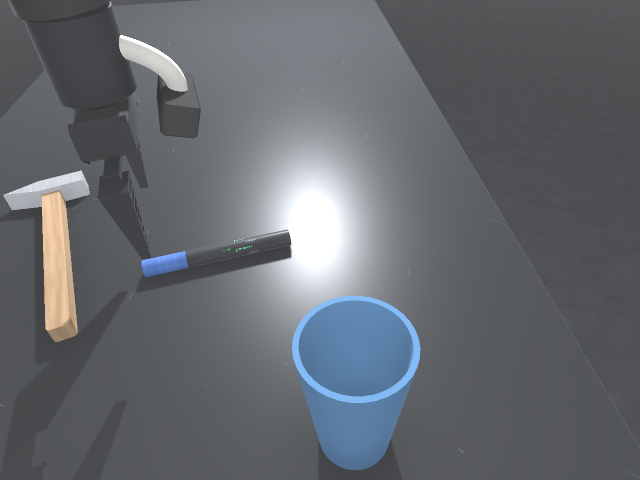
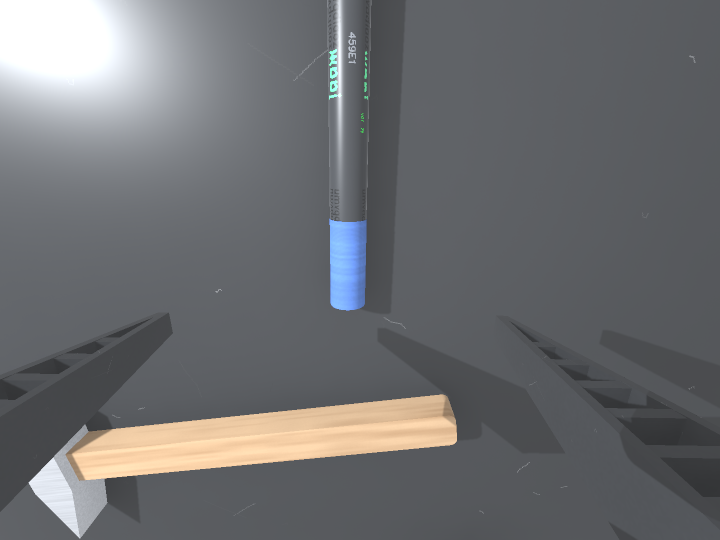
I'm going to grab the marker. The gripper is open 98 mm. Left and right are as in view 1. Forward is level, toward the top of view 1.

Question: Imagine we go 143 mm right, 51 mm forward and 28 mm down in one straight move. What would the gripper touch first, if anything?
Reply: Nothing
